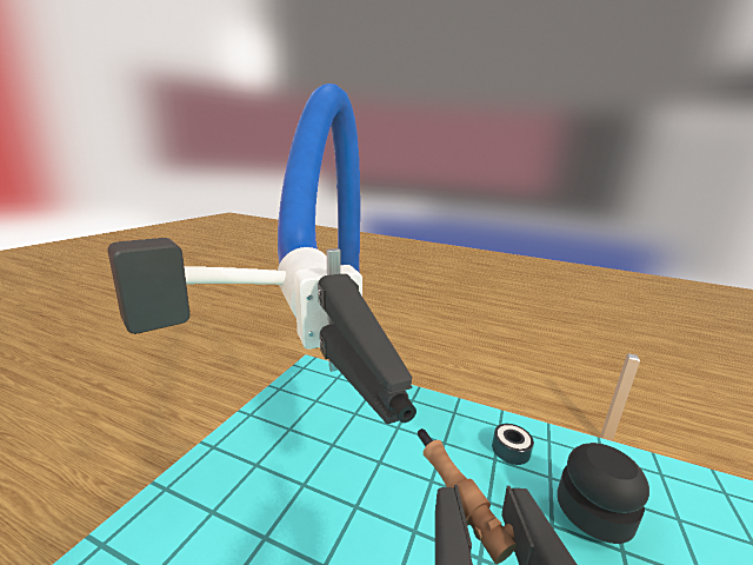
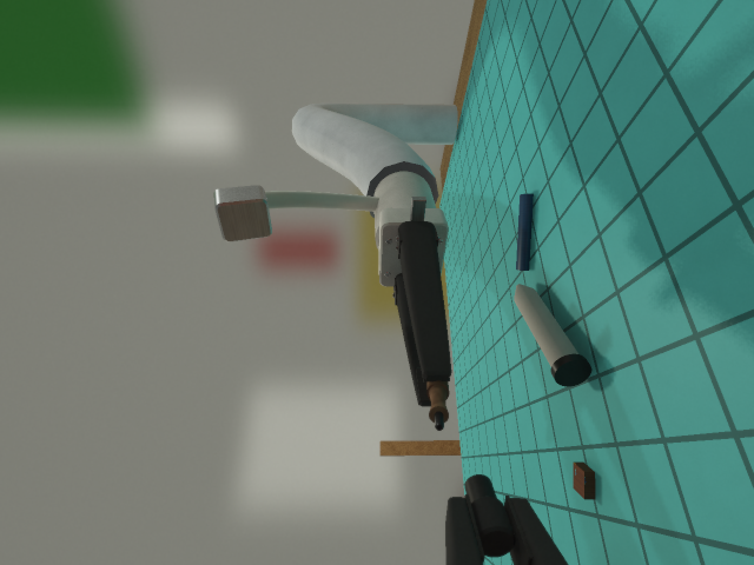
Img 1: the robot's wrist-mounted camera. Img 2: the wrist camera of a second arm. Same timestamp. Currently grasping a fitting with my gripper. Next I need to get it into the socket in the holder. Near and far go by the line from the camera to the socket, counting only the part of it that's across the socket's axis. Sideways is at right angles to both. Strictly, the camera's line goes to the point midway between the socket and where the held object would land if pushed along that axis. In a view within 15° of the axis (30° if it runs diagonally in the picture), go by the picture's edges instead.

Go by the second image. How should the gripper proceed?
Swing the fitting's tail end 6.1° left and 4.8° towards the camera, pivoting on its leading end. Move the fitting 9.9 mm right and 11.0 mm away from the camera. Then slide it straight in.
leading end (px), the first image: x=420, y=431
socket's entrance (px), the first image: x=407, y=414
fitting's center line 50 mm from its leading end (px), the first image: x=493, y=536
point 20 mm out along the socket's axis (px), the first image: x=426, y=440
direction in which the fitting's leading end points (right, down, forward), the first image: [-0.46, -0.45, 0.76]
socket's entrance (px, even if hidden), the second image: x=478, y=485
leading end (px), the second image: x=439, y=427
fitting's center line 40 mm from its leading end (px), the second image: x=437, y=384
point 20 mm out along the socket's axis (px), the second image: x=467, y=449
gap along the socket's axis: 25.1 mm
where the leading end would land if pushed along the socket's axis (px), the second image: x=448, y=469
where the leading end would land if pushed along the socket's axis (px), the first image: x=396, y=398
